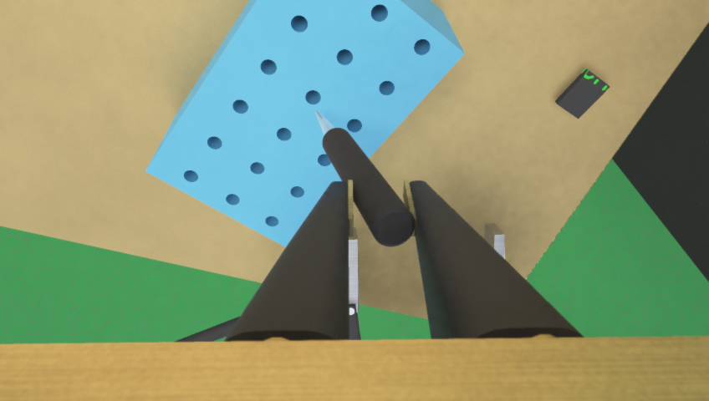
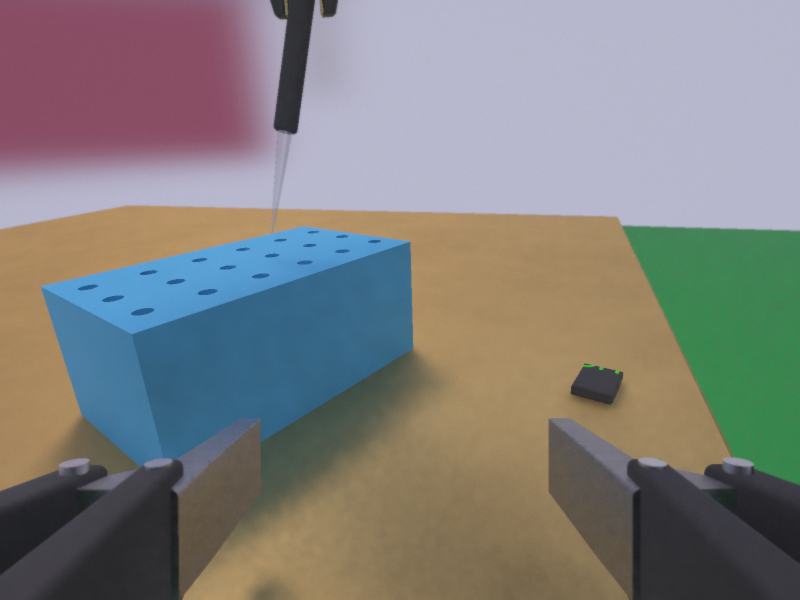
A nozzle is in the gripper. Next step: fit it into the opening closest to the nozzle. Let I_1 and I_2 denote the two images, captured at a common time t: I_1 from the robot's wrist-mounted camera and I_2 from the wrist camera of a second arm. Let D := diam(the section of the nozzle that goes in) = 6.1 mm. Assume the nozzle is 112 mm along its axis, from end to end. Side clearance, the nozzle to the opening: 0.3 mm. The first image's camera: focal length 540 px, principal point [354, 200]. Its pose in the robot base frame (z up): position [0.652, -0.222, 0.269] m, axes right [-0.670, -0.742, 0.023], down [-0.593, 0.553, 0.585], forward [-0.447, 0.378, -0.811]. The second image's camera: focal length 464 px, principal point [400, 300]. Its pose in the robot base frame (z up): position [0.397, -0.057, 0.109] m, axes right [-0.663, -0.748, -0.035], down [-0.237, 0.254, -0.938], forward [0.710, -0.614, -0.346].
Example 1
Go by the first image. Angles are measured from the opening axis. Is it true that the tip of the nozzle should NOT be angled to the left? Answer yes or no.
yes
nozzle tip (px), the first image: [316, 111]
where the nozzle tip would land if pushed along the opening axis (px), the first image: [317, 100]
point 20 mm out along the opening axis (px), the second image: [266, 210]
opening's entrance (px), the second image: [272, 255]
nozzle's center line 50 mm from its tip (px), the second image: [287, 114]
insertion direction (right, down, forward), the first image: [-0.02, -0.58, 0.81]
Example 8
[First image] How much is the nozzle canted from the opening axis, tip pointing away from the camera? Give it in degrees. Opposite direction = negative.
14
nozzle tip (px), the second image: [272, 232]
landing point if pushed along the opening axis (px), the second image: [275, 256]
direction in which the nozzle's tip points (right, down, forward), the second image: [-0.17, 0.98, 0.13]
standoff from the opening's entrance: 10.8 mm
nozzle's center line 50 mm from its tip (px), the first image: [340, 147]
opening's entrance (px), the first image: [313, 97]
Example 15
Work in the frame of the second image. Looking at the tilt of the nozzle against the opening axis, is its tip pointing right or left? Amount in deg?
left, 15°
